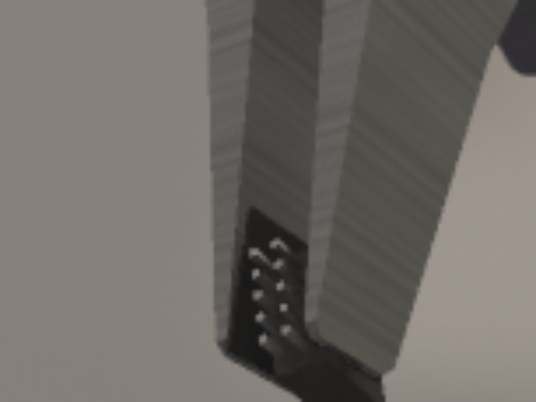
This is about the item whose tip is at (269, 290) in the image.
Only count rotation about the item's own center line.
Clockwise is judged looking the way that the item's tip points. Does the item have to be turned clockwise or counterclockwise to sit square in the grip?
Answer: counterclockwise

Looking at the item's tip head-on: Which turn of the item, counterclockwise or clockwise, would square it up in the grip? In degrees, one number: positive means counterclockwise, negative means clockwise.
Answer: -16
